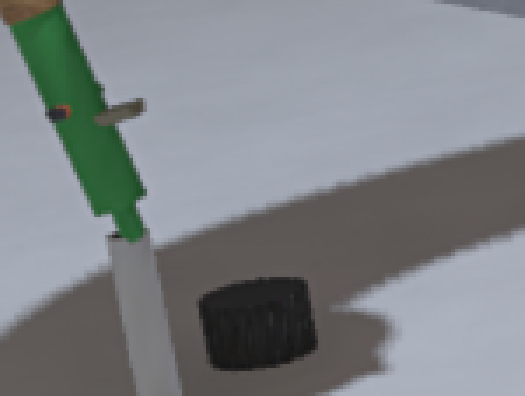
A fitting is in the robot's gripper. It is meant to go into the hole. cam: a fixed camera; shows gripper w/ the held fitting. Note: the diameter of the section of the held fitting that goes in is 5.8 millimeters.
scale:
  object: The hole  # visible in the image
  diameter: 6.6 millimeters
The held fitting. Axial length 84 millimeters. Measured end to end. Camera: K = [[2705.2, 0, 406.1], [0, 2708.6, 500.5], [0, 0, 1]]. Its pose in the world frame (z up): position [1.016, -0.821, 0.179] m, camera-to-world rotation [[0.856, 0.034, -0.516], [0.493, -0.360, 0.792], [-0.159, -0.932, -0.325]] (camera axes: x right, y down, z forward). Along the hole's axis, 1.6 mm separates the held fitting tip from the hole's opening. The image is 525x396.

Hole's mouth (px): (127, 233)
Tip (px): (137, 239)
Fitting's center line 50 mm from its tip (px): (38, 21)
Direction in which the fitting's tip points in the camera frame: [0.37, 0.87, 0.33]
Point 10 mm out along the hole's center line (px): (118, 188)
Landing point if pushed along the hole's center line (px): (138, 247)
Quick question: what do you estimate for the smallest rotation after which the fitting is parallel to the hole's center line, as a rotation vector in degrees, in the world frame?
[-8, 10, 0]
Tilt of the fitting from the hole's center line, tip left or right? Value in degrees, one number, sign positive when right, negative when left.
+13
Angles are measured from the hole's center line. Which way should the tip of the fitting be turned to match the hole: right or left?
Left
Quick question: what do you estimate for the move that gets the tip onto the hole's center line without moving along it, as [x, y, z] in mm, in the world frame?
[-10.6, 10.8, 0.0]
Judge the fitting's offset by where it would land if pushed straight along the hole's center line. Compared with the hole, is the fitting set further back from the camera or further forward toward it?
Further forward
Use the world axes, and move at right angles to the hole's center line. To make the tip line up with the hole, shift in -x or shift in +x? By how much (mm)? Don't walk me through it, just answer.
-x, 10.6 mm
